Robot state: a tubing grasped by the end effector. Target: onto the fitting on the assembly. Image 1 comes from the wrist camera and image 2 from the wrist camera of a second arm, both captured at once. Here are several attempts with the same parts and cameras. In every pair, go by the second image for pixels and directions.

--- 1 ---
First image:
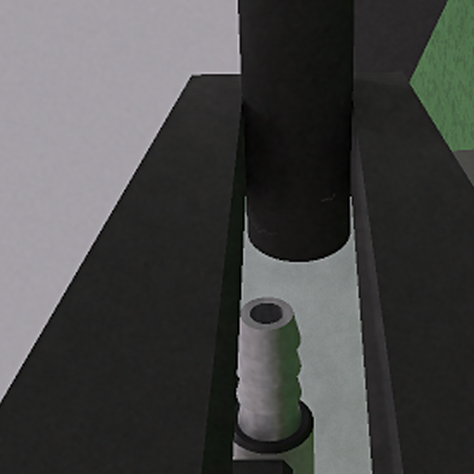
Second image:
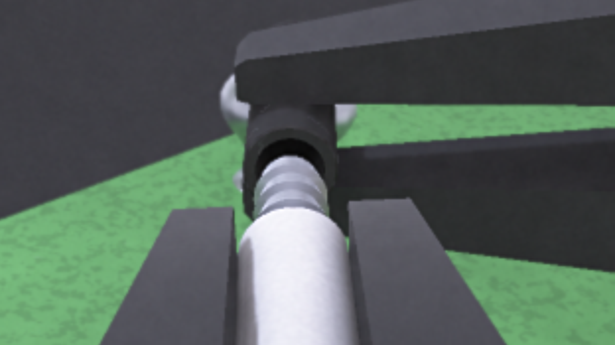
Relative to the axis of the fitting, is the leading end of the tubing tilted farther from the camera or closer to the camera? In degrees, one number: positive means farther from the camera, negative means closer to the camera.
0

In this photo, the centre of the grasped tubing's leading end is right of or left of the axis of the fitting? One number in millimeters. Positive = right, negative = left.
0

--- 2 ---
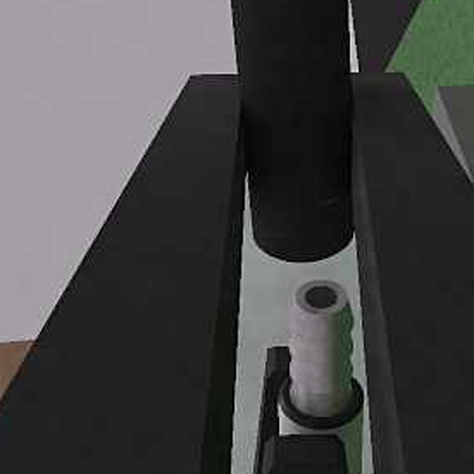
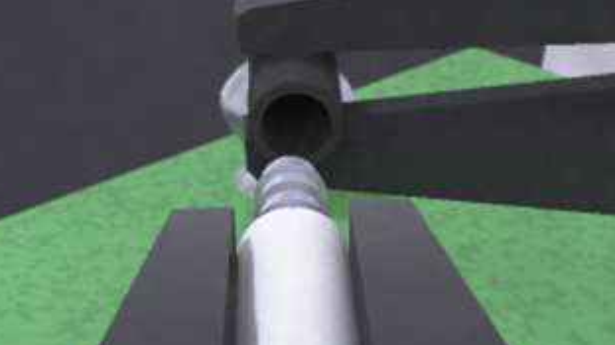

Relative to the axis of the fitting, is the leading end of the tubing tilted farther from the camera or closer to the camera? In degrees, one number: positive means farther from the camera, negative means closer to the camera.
2

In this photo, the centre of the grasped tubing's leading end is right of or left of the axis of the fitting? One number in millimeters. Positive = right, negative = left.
1

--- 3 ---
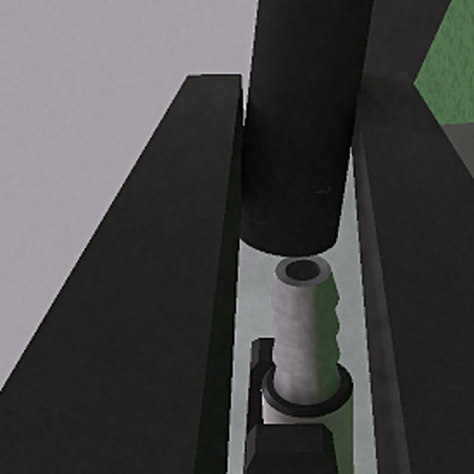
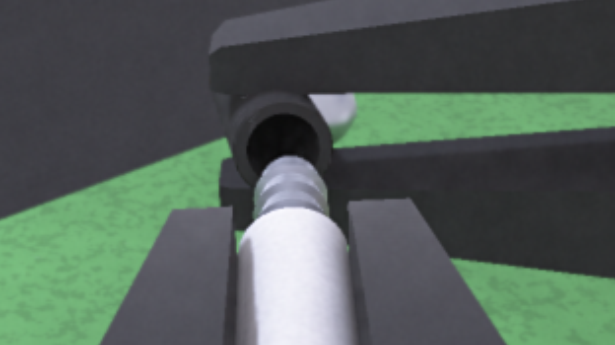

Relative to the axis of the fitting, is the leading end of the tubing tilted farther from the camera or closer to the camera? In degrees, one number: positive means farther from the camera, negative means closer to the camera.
-9

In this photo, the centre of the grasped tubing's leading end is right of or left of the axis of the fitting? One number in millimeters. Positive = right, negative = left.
-1

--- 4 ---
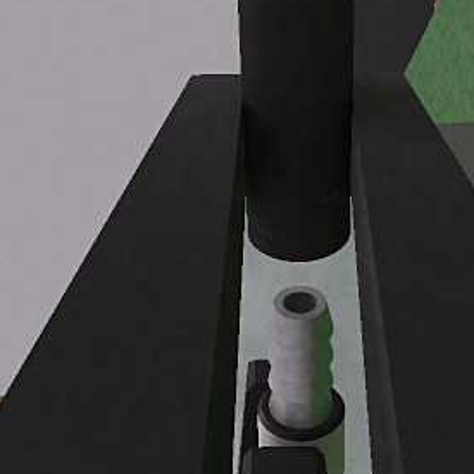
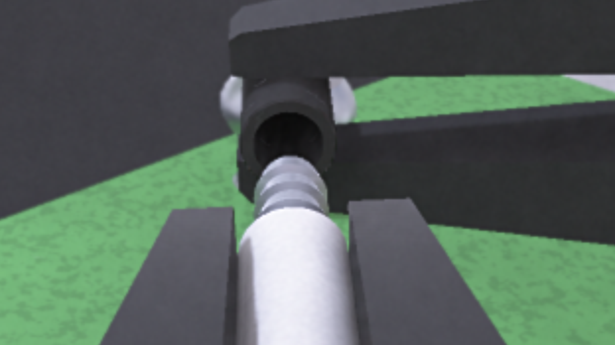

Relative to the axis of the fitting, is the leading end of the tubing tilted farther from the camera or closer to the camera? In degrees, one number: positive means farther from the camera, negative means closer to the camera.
0

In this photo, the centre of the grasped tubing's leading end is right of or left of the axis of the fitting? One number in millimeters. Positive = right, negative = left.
0

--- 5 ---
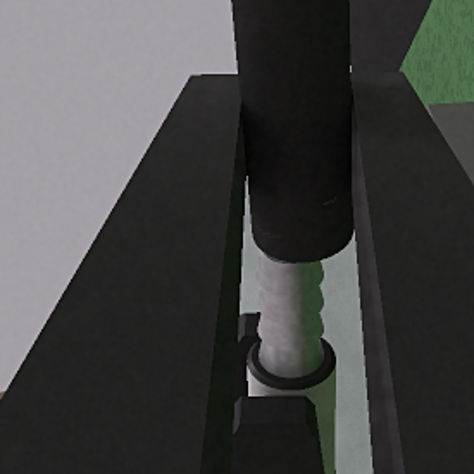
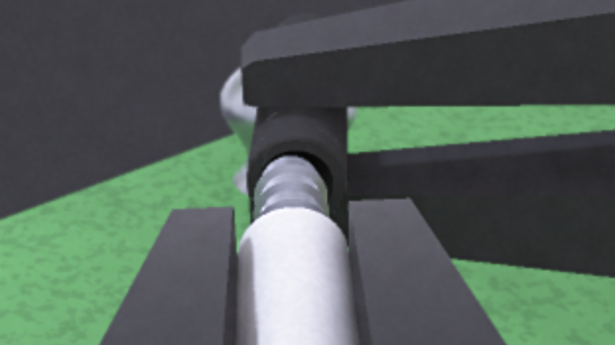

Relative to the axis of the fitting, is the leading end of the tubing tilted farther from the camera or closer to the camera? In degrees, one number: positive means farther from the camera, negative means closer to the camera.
2

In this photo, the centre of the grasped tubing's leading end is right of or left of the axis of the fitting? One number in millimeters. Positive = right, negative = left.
1

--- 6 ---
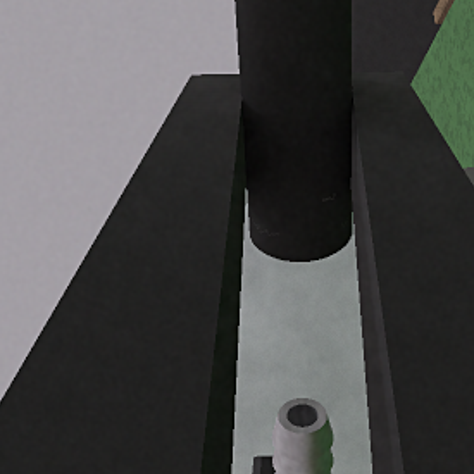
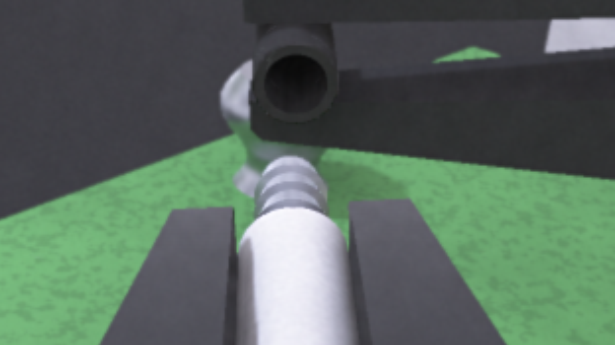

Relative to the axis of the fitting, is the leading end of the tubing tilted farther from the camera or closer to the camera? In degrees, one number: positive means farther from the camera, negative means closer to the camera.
1

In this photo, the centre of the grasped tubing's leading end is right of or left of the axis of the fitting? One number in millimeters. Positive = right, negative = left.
1
